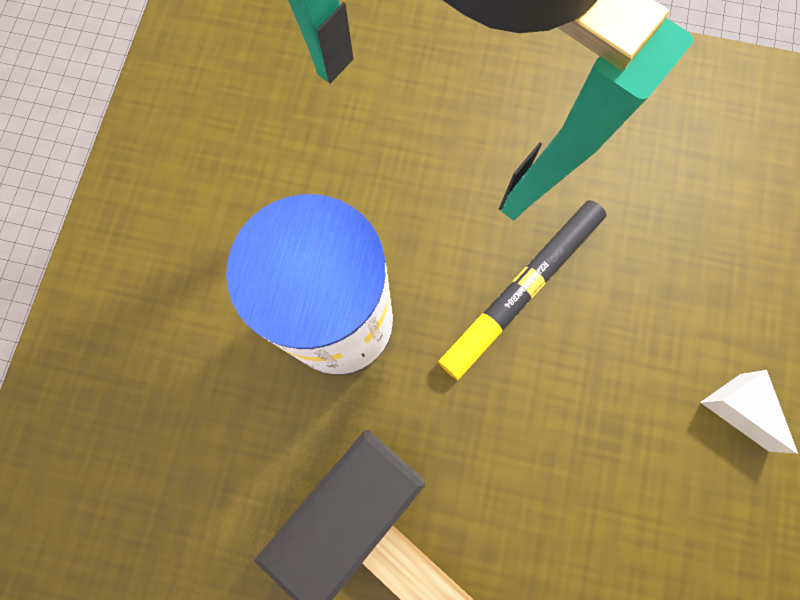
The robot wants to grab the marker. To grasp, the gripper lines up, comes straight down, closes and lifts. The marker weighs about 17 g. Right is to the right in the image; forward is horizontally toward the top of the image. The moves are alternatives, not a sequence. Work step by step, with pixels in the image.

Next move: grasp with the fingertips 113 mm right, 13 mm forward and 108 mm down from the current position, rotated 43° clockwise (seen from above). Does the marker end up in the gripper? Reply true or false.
Open fingertips: (578, 129) and (609, 270)
Their height above the table: 5 mm
Way in: clear.
The fingers overlap it by 11 mm from their tips.
They only catch its edge, so the first finger pushes it aside.
Answer: false

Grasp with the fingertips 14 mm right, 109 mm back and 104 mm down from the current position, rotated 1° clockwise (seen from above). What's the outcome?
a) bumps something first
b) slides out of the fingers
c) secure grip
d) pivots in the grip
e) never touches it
Open fingertips: (381, 335) and (508, 444)
Their height above the table: 9 mm
Way in: a finger hits the can at (356, 306).
Answer: a

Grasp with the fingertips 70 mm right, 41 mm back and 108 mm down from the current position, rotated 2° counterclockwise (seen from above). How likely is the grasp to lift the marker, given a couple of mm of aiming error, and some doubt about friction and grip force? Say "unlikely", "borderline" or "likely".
Open fingertips: (467, 233) and (597, 324)
Their height above the table: 5 mm
Way in: clear.
The fingers overlap it by 11 mm from their tips.
Width at the pads: 17 mm
Once gripped, the pads press on it head-on.
Weight: about 17 g
Center of mass: (523, 288), 9 mm horizontally from the middle of where it's gripped
The pads can hold that.
Answer: likely
